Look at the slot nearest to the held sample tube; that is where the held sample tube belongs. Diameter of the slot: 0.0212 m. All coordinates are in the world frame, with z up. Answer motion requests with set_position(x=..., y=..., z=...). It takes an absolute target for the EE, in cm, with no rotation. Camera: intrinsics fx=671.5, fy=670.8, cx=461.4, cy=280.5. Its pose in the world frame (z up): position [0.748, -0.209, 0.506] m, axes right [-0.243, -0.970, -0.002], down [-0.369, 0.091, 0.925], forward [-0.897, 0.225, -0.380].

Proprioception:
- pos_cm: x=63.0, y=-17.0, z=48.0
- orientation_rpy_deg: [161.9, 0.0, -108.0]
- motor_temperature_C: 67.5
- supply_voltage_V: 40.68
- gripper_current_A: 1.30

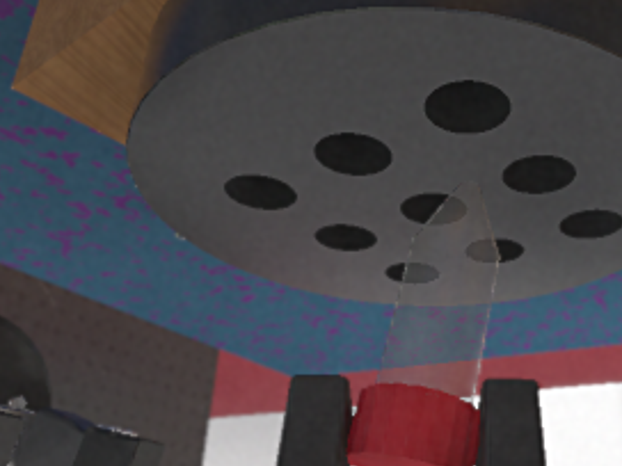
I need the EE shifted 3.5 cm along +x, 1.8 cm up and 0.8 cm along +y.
set_position(x=66.5, y=-16.2, z=49.8)
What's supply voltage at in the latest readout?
40.68 V
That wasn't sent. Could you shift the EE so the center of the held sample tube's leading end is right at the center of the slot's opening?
set_position(x=62.3, y=-16.8, z=45.4)
